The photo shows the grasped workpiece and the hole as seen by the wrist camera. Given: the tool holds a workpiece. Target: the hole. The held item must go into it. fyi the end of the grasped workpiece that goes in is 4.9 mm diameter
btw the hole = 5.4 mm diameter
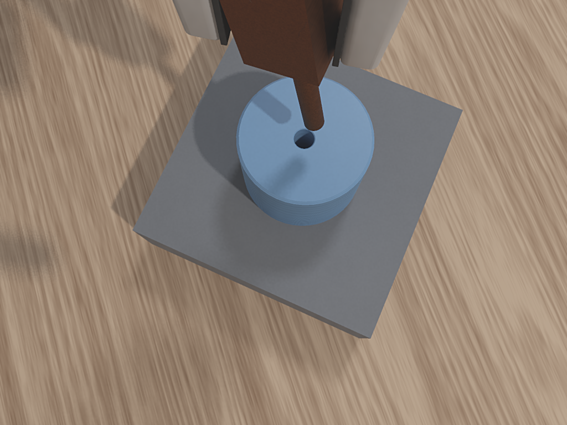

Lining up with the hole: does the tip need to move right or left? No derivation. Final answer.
left
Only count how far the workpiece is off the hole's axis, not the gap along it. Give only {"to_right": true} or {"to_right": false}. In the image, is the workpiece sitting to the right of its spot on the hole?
{"to_right": true}
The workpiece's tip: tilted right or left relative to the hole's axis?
right
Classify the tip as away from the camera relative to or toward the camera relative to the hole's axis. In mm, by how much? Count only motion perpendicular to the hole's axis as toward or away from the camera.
toward, 0.3 mm
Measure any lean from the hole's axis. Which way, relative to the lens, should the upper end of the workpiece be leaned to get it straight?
Toward the lens
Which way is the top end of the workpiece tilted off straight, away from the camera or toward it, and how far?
Away from the camera, 5.0 degrees
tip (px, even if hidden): [314, 122]
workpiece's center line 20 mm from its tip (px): [304, 75]
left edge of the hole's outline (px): [293, 137]
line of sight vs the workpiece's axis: 28.8°
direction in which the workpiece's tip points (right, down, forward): [0.15, 0.32, 0.93]
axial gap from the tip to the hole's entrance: 11.8 mm
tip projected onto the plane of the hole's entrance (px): [311, 140]
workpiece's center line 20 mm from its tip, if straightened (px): [319, 84]
